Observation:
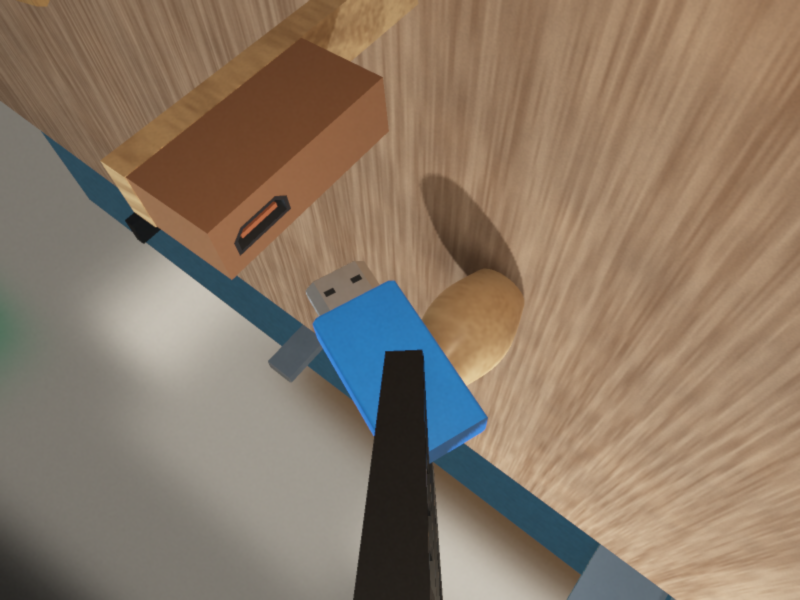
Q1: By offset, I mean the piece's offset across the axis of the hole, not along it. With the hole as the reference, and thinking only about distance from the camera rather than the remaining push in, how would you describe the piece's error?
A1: Closer to the camera than the target
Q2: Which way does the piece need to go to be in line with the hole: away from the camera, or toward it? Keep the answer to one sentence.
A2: It needs to go away from the camera.
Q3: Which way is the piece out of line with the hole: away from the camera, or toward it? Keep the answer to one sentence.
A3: It is out of line toward the camera.
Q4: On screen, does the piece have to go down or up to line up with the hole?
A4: Up
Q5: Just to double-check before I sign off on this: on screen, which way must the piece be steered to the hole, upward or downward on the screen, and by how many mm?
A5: Upward, 1.2 mm
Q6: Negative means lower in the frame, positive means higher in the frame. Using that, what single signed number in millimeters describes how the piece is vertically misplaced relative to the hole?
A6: -1.2 mm
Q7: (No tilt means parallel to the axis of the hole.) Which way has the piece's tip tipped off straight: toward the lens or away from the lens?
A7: Away from the lens, by 6°.
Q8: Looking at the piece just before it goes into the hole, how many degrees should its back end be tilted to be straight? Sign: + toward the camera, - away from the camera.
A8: -6°
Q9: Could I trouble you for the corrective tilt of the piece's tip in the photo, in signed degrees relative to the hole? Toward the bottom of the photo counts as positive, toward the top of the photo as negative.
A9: +21°
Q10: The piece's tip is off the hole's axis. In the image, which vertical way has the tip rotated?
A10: Up
